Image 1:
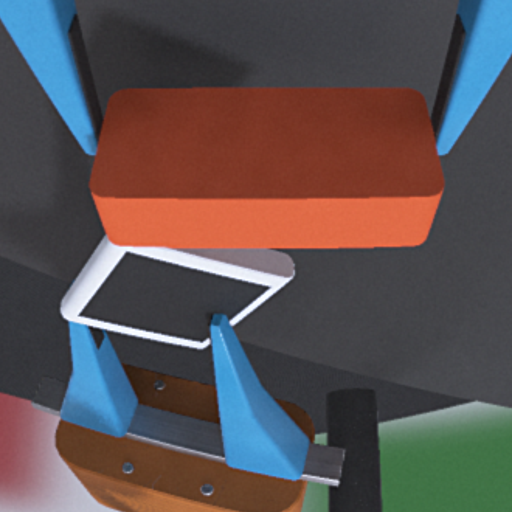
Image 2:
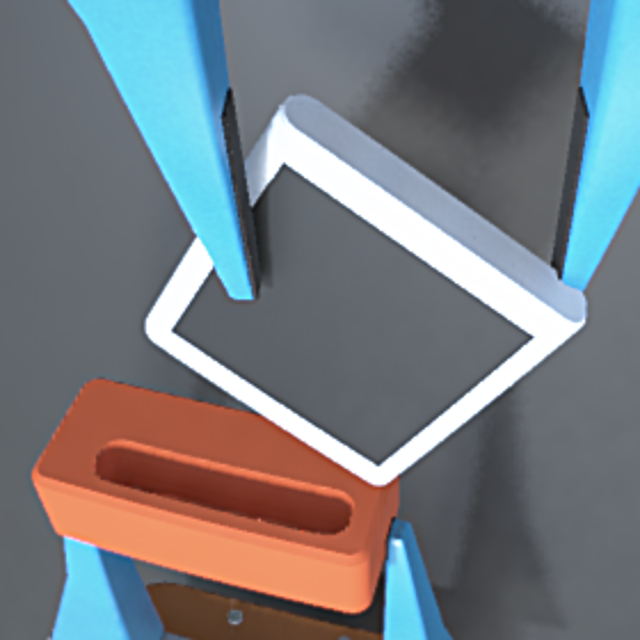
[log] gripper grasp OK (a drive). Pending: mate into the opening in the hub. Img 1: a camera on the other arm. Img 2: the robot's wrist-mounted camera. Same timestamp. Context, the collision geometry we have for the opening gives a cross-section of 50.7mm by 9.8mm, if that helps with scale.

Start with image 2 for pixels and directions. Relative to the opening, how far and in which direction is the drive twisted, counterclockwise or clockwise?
It's twisted 3° clockwise.
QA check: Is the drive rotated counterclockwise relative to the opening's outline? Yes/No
No
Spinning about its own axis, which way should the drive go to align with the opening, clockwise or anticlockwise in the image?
It should go anticlockwise.
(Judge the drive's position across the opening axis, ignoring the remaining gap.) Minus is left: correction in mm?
-11.9 mm
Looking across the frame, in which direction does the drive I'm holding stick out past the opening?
To the right.
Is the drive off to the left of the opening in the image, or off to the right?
It's off to the right.
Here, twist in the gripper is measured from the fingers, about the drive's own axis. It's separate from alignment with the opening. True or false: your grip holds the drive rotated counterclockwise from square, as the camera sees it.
False
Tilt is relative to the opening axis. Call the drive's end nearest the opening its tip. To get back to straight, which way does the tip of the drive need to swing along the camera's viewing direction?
Toward the camera
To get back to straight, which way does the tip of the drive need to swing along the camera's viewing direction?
Toward the camera
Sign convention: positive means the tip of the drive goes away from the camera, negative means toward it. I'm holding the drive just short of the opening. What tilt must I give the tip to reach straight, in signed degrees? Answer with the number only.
-16
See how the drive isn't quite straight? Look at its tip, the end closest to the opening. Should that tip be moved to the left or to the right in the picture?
Right
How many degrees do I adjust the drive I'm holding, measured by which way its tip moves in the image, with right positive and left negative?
27°
